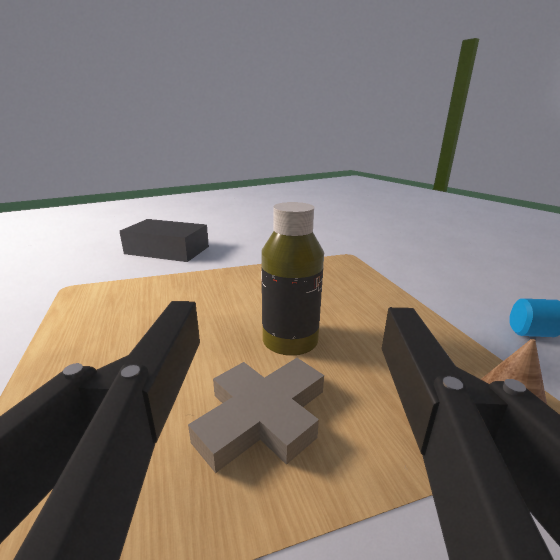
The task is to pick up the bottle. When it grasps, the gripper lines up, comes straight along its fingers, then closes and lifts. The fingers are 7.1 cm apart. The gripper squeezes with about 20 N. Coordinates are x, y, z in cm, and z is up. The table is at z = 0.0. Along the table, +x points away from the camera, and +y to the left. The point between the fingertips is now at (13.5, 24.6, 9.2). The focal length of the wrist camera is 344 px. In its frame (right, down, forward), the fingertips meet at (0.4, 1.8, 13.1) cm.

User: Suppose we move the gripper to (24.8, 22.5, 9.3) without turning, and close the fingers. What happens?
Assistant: It slips out as the fingers close.

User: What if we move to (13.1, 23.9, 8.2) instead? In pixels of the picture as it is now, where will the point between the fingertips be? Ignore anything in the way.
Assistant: (309, 355)

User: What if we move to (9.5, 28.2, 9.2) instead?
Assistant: (164, 405)

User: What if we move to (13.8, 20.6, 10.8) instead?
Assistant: (399, 287)

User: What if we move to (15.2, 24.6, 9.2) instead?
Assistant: (289, 304)
